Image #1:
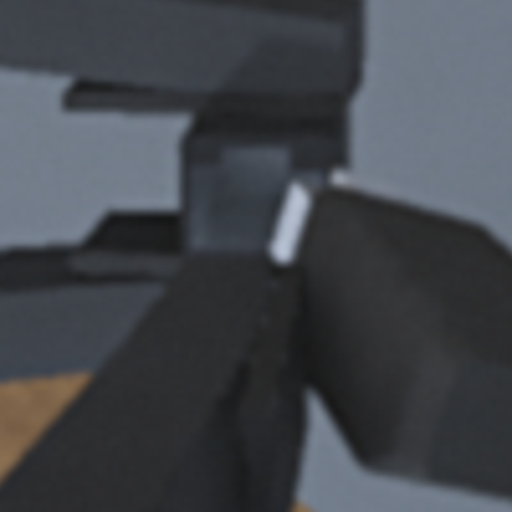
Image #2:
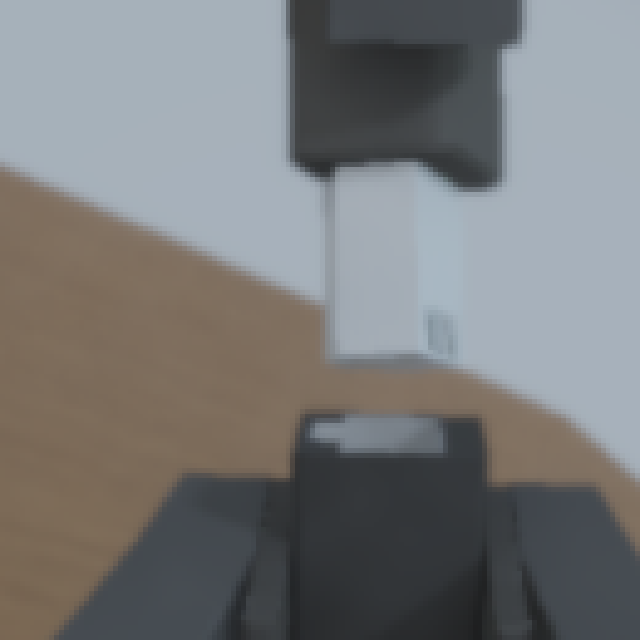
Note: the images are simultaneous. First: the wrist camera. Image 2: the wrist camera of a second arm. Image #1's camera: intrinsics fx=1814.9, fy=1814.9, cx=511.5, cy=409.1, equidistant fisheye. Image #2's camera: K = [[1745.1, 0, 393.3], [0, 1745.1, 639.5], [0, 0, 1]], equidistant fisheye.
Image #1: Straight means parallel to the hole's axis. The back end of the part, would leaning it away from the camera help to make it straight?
Yes
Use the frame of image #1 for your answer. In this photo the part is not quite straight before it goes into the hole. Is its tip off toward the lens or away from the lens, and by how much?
Away from the lens, 7°
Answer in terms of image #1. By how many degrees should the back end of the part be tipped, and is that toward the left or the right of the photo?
15°, toward the left.
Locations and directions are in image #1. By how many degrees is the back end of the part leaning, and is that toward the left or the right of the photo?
15°, toward the right.
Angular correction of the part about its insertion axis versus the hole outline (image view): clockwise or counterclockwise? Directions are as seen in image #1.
counterclockwise
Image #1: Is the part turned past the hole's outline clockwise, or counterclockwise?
clockwise
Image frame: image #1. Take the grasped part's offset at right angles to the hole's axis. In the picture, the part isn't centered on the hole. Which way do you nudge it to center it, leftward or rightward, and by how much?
Leftward, 7.9 mm
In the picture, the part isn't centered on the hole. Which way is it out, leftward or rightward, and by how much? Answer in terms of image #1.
Rightward, 7.9 mm
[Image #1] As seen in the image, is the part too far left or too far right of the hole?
Too far right
